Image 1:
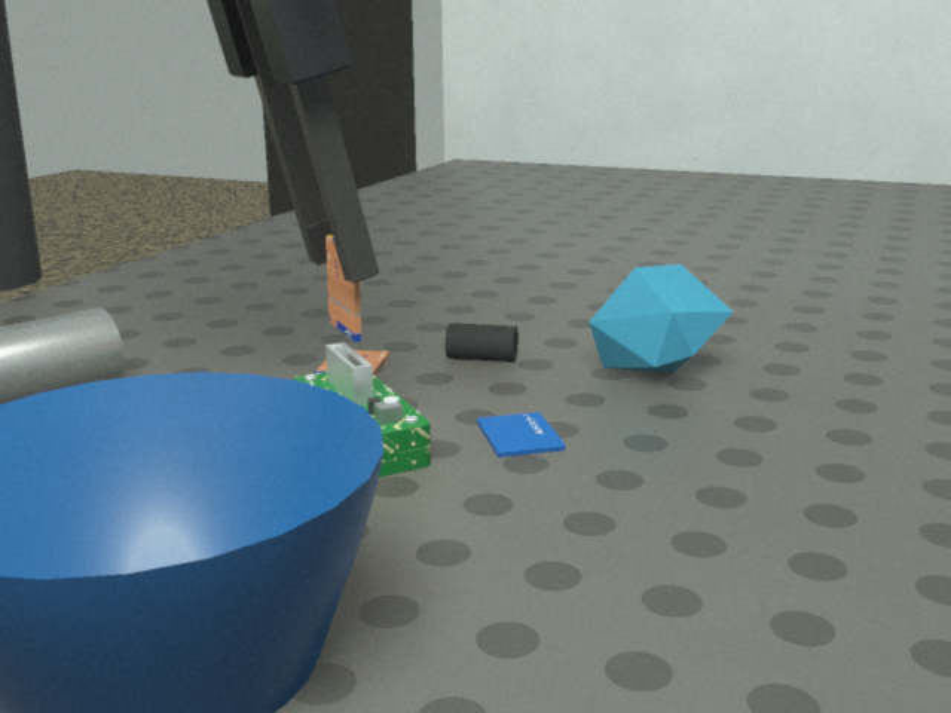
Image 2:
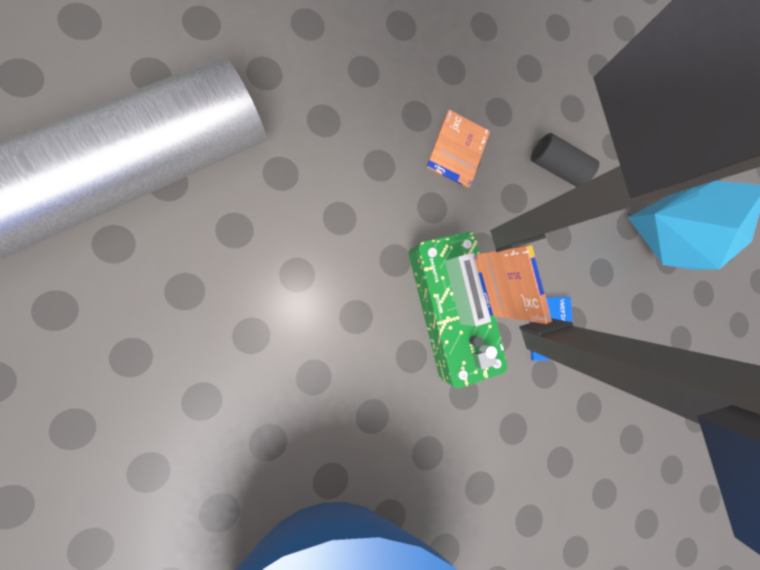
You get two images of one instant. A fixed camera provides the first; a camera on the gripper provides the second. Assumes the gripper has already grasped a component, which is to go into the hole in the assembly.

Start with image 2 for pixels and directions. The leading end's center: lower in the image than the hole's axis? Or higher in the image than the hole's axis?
higher
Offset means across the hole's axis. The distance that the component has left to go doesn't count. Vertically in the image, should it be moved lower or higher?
Lower
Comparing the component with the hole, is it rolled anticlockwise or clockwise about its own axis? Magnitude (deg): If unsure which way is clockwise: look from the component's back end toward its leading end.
anticlockwise, 3°
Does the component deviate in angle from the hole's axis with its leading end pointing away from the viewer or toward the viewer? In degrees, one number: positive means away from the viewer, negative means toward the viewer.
-1
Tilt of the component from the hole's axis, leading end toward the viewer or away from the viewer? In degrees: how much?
toward, 1°
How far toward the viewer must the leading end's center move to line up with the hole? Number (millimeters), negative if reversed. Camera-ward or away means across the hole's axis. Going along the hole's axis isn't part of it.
-0.5
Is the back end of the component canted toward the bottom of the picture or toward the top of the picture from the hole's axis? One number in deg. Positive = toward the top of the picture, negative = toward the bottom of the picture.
-3
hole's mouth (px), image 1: [348, 354]
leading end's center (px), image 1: [344, 332]
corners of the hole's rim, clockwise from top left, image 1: [332, 345], [340, 344], [364, 364], [356, 365]
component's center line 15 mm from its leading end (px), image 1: [343, 291]
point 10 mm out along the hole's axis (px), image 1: [346, 327]
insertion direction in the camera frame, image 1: [0.01, 0.95, 0.32]
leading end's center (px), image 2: [483, 284]
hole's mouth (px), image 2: [474, 289]
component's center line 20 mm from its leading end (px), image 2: [514, 284]
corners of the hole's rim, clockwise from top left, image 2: [464, 260], [470, 259], [485, 318], [479, 319]
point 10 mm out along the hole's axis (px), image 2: [487, 288]
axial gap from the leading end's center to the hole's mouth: 8.1 mm
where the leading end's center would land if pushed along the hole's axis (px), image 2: [473, 285]
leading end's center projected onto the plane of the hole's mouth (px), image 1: [345, 353]
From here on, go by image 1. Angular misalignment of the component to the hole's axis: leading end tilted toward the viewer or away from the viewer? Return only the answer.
away
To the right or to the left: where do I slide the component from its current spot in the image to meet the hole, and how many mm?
To the right, 0.8 mm
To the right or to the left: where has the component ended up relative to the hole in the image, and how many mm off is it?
To the left, 0.8 mm
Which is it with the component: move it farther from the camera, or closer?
Move it closer to the camera, 1.4 mm.
